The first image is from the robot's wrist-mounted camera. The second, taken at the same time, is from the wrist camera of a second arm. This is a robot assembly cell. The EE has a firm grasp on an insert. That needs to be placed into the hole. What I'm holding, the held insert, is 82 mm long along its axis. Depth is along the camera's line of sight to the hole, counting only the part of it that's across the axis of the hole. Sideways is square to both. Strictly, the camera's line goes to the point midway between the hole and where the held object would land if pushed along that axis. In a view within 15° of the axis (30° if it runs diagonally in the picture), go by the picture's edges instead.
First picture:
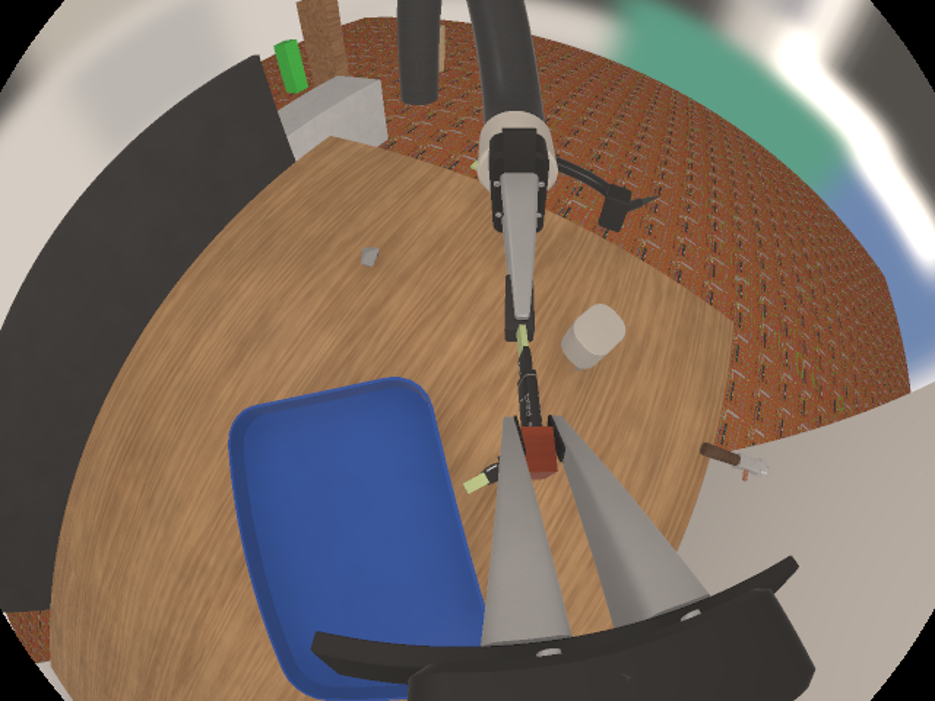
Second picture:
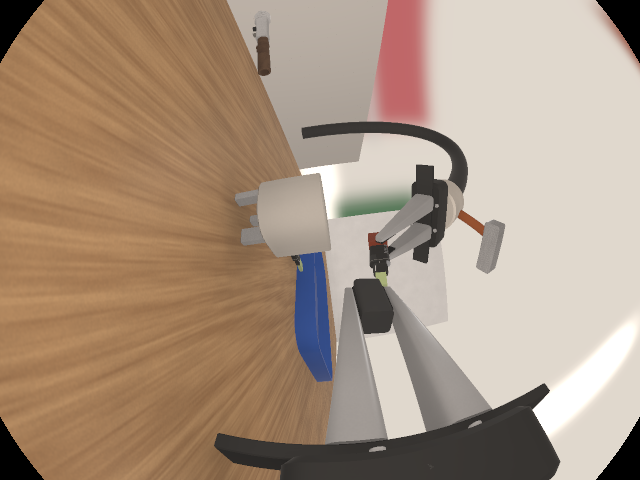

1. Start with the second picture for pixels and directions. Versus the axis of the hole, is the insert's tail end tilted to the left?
No
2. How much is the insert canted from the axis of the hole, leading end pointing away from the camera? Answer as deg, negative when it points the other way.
1
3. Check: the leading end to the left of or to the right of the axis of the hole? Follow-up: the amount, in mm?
Right, 11.6 mm
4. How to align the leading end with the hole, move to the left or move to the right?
Left
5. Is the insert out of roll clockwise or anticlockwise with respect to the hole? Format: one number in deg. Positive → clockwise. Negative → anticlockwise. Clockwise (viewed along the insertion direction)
12
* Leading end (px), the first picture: (520, 328)
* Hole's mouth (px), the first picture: (519, 336)
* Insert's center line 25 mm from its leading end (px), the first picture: (525, 367)
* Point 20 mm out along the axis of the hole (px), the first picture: (518, 367)
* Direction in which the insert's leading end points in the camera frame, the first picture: [-0.01, -0.84, 0.54]
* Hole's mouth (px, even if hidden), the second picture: (365, 288)
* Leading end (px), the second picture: (381, 286)
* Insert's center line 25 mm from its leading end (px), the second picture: (380, 268)
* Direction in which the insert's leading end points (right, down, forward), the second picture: [-0.18, 0.43, -0.88]
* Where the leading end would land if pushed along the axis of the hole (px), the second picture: (382, 287)
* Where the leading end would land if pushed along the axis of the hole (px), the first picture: (520, 327)
